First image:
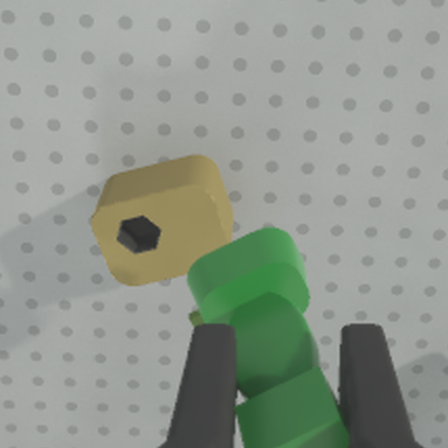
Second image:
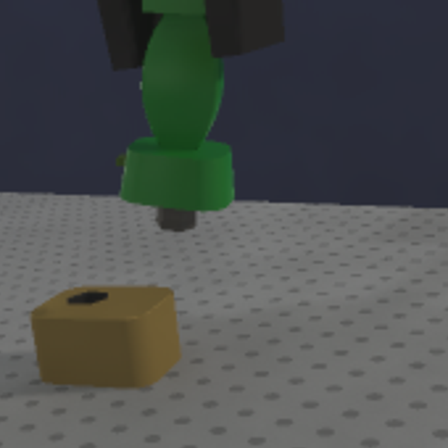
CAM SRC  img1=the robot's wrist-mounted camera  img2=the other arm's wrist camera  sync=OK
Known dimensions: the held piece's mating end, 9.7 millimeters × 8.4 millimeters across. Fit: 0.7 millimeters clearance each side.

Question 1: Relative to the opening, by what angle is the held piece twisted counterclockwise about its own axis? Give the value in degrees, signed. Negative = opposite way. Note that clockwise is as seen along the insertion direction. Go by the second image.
7

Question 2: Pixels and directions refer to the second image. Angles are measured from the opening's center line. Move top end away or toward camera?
away

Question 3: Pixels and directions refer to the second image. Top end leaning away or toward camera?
toward

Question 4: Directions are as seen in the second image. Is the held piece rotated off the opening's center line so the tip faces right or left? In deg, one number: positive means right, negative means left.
-8

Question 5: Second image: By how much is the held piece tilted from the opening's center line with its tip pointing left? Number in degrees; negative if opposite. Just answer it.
8

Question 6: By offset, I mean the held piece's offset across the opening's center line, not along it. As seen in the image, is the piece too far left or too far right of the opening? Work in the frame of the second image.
Too far right

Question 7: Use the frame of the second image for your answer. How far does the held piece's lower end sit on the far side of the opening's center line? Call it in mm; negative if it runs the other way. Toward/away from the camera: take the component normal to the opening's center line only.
-13.5
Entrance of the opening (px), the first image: (138, 235)
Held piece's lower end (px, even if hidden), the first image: (240, 255)
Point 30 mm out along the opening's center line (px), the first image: (119, 307)
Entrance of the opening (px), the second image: (87, 298)
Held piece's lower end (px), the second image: (175, 225)
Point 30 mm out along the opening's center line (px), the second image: (70, 183)
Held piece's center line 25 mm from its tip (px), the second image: (180, 120)
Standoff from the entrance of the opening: 18.7 mm
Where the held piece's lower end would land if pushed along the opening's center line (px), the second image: (184, 300)
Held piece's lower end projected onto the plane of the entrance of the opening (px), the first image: (242, 214)

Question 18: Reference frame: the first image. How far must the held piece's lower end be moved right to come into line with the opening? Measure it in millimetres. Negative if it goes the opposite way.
-25.3

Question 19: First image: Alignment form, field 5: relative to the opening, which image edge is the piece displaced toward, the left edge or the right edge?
Right edge

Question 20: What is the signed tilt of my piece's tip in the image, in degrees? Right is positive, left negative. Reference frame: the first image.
-11°

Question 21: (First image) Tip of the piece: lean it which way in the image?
Right
